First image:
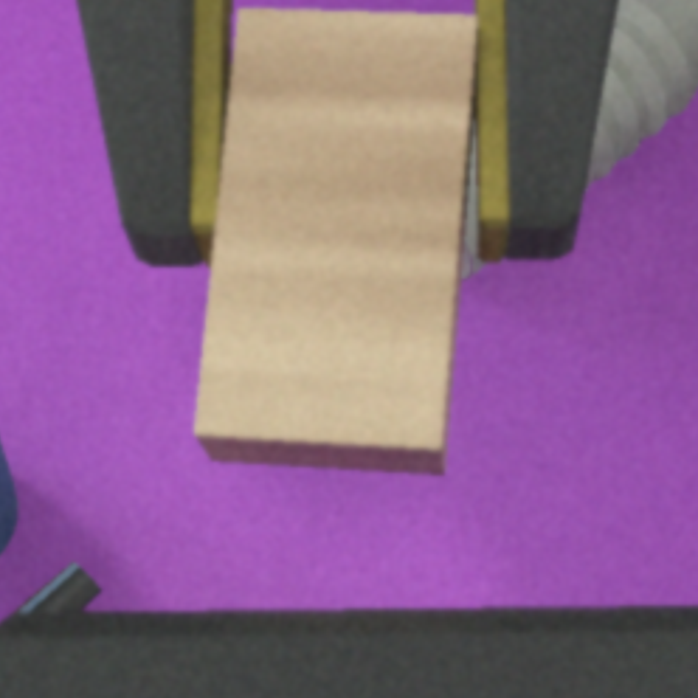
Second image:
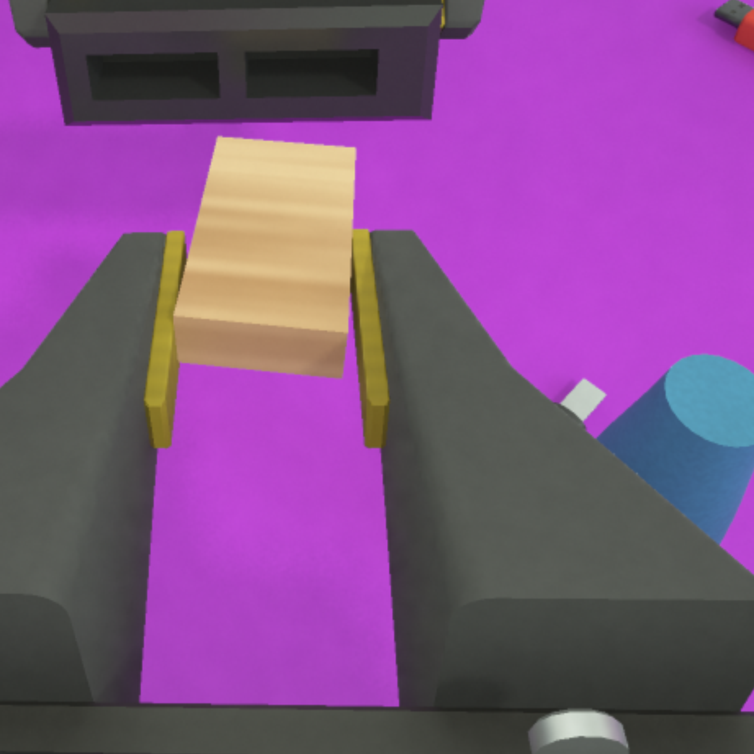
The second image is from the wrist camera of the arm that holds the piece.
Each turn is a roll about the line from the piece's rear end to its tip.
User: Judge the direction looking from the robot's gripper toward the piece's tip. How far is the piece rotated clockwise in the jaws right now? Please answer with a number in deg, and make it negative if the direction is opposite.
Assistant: 3

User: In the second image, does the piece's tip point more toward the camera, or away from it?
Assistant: Away
